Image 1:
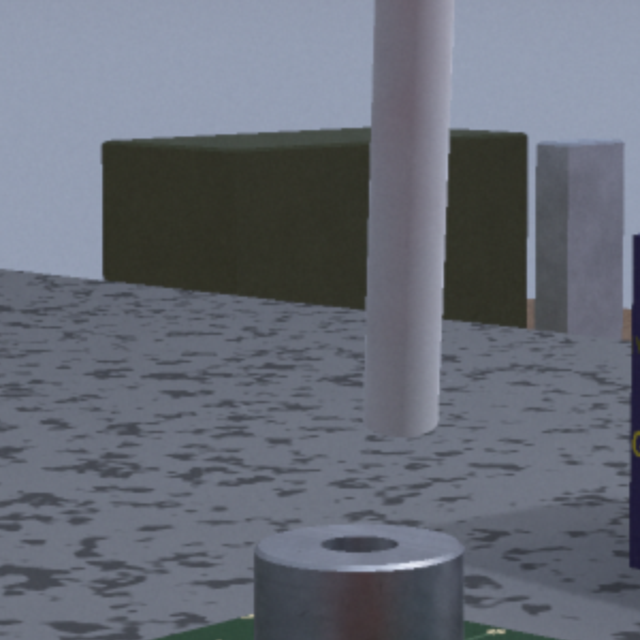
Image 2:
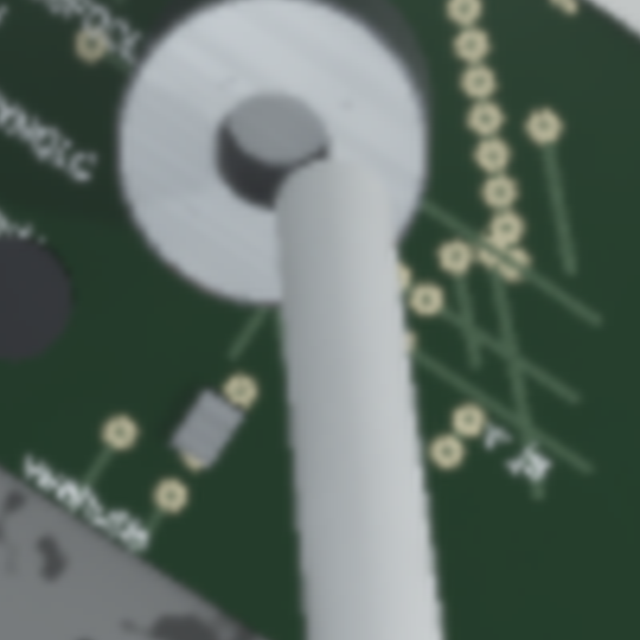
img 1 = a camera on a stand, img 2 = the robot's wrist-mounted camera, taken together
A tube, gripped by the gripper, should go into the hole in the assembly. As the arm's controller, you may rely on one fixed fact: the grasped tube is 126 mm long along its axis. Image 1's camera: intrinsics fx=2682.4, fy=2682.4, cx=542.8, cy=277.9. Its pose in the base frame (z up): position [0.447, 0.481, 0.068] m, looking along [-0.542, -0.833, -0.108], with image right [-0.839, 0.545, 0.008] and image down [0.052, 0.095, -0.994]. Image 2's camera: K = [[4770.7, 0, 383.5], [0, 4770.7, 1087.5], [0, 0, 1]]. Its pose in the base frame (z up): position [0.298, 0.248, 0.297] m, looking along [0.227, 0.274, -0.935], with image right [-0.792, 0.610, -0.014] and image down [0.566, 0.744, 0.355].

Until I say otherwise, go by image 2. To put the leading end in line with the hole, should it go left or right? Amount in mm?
4 mm left
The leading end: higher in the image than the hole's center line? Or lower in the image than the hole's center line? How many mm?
1 mm lower
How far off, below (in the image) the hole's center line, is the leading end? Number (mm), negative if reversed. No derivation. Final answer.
1
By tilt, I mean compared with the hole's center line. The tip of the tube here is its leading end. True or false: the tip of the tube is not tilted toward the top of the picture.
False
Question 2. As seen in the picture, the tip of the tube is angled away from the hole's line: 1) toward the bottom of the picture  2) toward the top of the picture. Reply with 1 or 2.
2
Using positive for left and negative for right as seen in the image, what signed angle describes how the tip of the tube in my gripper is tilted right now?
3.8°
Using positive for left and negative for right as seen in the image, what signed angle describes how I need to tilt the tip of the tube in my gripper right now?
-3.8°
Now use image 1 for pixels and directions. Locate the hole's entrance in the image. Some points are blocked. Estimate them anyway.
(359, 544)
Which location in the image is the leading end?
(400, 420)
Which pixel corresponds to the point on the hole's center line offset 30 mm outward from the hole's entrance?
(359, 201)
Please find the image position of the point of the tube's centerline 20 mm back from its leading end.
(407, 204)
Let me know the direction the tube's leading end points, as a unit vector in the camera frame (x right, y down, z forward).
[-0.05, 0.92, 0.39]
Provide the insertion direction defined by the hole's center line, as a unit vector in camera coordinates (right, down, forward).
[-0.01, 0.99, 0.11]
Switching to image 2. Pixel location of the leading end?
(332, 210)
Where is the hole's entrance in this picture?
(272, 151)
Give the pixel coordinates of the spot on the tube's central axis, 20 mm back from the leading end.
(349, 387)
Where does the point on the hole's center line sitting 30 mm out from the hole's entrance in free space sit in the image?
(251, 249)
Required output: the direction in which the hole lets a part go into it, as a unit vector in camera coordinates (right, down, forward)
[0.01, -0.35, 0.93]
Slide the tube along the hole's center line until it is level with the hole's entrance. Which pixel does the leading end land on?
(337, 175)
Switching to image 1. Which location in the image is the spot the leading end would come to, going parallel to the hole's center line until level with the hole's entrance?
(400, 548)
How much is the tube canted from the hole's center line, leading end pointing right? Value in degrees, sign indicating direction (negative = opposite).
-1.5
